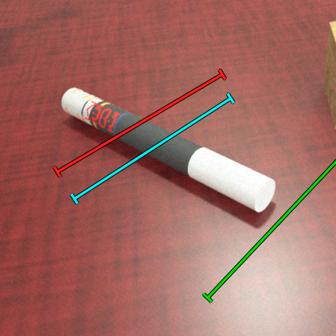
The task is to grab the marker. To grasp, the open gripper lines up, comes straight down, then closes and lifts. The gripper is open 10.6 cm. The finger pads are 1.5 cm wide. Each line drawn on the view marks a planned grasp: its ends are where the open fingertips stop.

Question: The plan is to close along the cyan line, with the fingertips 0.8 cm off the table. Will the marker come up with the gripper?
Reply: Yes
